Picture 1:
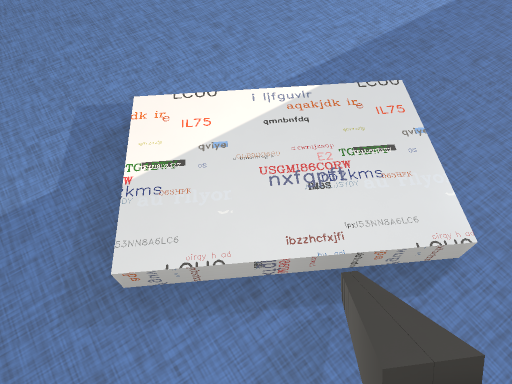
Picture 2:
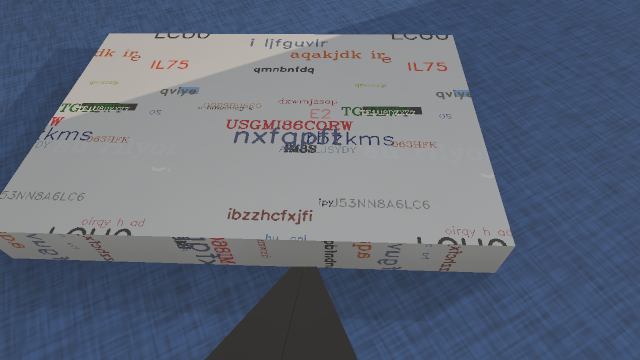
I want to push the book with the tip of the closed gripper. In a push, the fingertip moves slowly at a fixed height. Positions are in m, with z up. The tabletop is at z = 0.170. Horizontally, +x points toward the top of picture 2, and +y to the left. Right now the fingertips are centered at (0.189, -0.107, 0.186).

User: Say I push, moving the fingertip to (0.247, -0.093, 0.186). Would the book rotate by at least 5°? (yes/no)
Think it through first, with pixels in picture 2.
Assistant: The push goes from (304, 285) to (279, 170).
In picture 2, it goes mostly up.
The center of mass is at (265, 130). Projected to the push's height, it's at (264, 124).
The push's line passes through the center of mass.
Pushing up, through the center of mass, slides it with almost no turn.
Answer: no

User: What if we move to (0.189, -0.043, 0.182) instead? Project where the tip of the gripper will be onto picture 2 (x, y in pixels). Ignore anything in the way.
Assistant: (144, 290)

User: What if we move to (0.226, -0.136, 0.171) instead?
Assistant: (368, 223)

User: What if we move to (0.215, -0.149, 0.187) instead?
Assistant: (404, 224)
